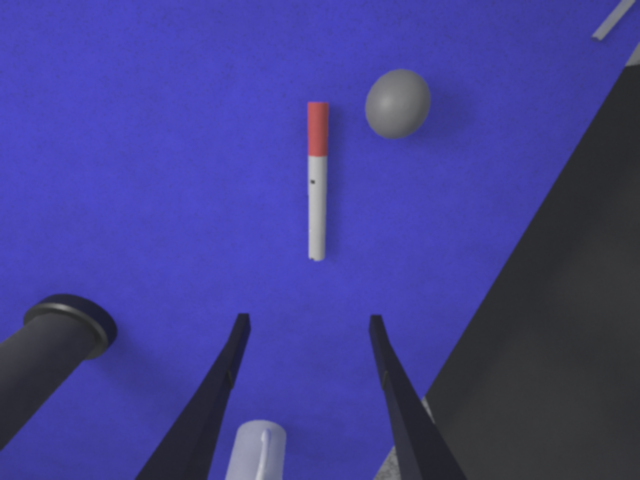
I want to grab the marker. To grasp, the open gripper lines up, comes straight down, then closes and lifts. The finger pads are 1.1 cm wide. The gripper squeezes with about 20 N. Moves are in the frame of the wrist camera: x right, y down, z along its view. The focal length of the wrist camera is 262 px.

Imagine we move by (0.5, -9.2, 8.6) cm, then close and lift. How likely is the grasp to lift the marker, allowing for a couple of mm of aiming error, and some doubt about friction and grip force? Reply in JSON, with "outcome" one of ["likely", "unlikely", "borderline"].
{"outcome": "likely"}
